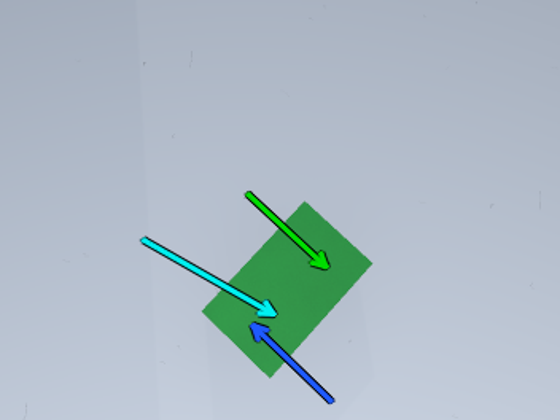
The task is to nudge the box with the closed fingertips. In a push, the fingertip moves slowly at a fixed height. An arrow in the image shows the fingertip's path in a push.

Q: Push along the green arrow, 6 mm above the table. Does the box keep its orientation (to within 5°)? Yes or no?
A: No
